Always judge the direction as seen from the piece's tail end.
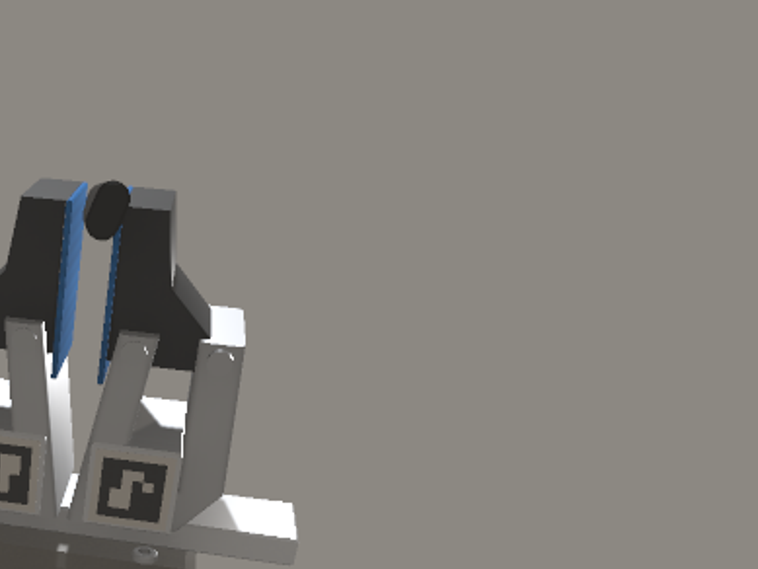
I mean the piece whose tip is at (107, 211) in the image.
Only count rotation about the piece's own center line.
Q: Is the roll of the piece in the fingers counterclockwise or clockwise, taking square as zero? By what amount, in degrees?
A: 18° counterclockwise
